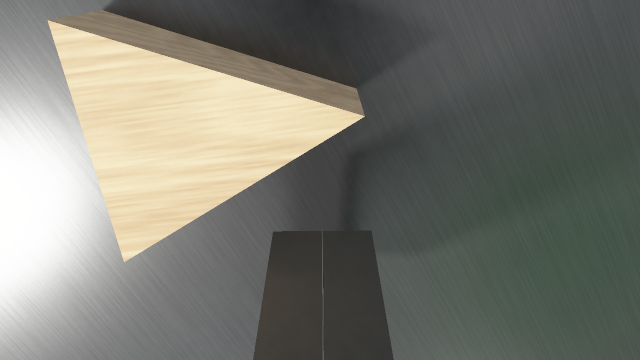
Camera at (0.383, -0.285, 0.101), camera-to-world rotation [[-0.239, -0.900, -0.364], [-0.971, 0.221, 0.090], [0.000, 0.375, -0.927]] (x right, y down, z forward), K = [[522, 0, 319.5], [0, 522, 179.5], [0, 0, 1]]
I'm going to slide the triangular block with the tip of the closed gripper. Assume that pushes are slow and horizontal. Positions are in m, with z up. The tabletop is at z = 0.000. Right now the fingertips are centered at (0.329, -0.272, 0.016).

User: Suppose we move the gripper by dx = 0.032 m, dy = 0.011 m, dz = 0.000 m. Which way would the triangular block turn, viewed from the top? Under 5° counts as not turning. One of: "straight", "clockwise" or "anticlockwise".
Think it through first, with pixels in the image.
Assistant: The push goes from (322, 280) to (217, 137).
In the image, it goes mostly up.
The center of mass is at (193, 122). Projected to the push's height, it's at (186, 132).
The push's line passes right of the center of mass.
Pushing up, right of the center of mass, turns it counterclockwise.
Answer: anticlockwise

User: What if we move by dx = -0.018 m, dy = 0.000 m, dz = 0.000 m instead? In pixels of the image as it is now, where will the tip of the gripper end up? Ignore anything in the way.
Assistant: (344, 355)
